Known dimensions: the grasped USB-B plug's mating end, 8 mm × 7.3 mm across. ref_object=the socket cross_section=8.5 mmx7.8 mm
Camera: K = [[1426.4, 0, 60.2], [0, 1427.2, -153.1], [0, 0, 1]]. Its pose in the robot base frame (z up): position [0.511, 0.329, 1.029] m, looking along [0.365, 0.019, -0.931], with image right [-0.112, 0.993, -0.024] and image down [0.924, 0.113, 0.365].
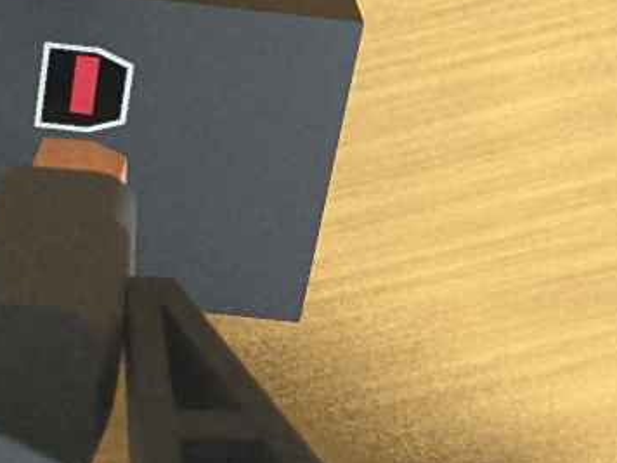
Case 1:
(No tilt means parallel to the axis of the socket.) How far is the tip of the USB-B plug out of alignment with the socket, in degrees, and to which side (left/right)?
7 degrees, right
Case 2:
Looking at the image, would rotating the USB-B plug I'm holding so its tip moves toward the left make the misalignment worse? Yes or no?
No
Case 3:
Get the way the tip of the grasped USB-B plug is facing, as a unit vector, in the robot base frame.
[0.14, 0.14, -0.98]
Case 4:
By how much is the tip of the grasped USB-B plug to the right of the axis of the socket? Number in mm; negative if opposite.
0
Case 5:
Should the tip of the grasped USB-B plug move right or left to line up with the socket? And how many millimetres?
0 mm
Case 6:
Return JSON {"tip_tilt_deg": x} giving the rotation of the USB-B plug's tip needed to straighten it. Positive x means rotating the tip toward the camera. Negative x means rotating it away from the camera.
{"tip_tilt_deg": 9}
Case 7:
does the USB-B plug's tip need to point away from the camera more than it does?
no
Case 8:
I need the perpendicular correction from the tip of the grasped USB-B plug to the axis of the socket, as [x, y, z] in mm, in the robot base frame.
[0.0, -0.1, 0.0]
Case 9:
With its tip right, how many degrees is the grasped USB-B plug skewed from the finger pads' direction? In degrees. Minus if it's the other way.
9
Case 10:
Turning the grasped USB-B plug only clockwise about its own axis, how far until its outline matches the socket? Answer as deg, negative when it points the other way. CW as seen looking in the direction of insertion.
6
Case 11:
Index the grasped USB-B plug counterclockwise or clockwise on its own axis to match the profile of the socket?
clockwise
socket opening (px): (84, 89)
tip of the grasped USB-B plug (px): (84, 181)
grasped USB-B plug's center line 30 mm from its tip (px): (25, 377)
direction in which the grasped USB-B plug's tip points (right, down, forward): [0.15, -0.21, 0.97]
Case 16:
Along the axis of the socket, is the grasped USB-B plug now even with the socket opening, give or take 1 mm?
no
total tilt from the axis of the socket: 11 degrees
